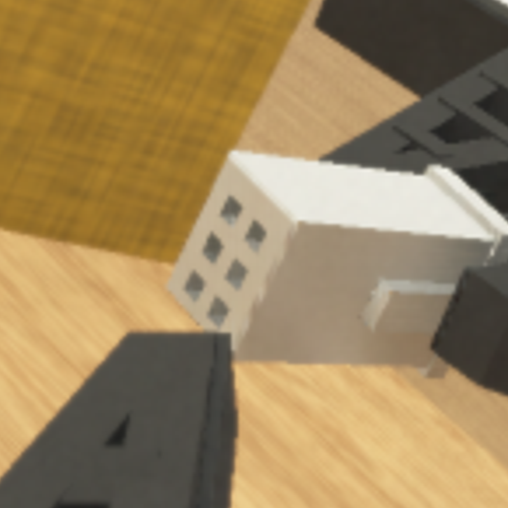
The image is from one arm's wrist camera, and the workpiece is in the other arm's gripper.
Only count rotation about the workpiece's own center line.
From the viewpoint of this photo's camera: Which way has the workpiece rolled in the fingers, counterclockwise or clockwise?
clockwise
